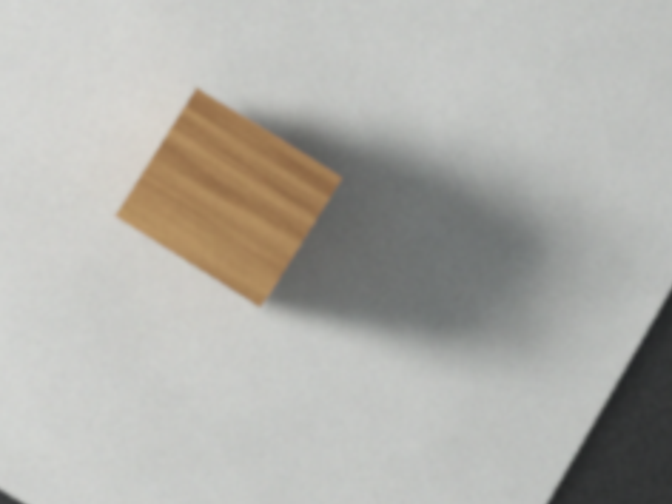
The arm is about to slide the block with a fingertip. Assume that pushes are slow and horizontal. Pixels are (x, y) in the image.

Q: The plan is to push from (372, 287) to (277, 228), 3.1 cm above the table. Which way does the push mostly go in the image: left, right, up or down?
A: left

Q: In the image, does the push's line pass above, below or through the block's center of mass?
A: Through it

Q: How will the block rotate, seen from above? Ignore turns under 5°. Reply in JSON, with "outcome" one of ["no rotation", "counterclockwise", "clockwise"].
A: {"outcome": "no rotation"}
